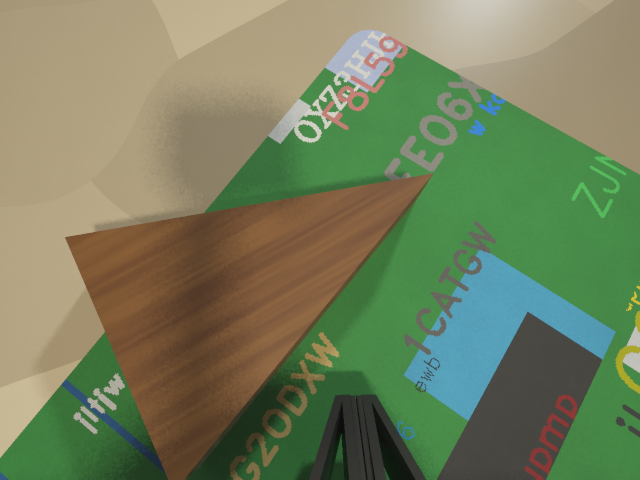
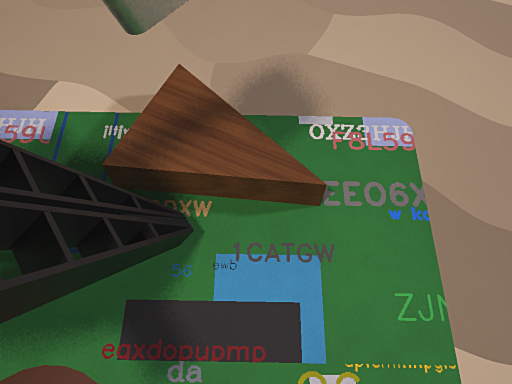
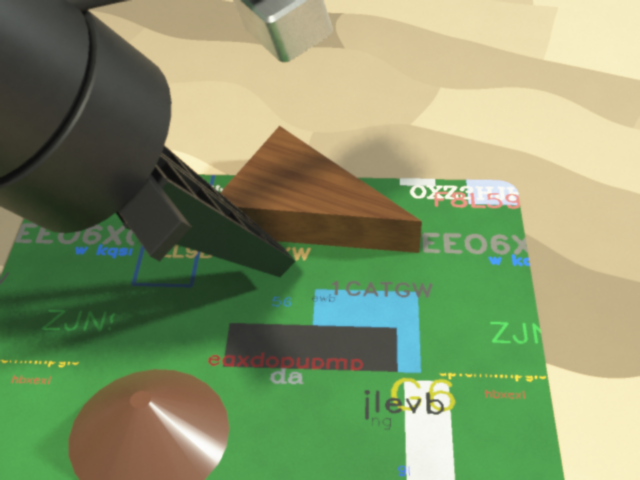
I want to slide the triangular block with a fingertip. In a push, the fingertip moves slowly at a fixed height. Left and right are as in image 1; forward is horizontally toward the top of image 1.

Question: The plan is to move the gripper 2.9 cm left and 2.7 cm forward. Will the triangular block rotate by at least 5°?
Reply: No.

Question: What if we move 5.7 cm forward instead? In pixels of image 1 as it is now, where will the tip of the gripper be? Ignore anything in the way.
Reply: (350, 213)
